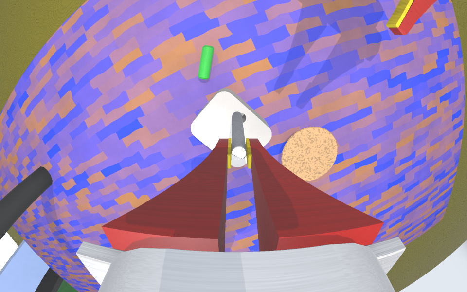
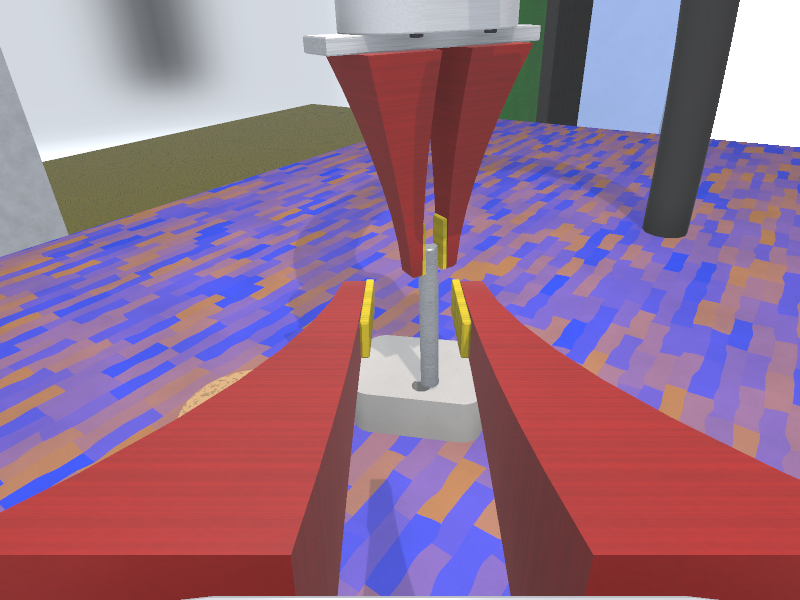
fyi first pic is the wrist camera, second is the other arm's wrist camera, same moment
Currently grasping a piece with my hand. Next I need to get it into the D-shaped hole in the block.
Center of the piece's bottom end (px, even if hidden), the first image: (237, 116)
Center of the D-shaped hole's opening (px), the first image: (240, 118)
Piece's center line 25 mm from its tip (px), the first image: (237, 124)
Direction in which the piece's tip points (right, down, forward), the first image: [0.00, -0.42, 0.91]
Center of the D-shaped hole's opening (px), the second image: (421, 385)
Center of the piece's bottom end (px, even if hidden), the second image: (429, 382)
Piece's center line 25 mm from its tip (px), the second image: (429, 345)
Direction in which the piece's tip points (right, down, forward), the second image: [0.04, 0.88, 0.47]
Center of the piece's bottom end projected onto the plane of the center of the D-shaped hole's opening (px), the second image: (429, 385)
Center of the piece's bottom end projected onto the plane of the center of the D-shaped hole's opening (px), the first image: (236, 115)

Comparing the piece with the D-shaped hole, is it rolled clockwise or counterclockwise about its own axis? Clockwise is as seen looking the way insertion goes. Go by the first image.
Counterclockwise

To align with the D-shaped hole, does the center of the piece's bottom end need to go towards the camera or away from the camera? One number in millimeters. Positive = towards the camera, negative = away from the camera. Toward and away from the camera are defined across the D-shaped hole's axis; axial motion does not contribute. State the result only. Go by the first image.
-3

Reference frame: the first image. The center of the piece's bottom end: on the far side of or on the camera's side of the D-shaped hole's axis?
Camera's side

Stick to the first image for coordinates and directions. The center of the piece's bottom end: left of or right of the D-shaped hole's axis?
Left

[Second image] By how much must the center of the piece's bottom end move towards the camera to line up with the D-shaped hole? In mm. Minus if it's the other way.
0
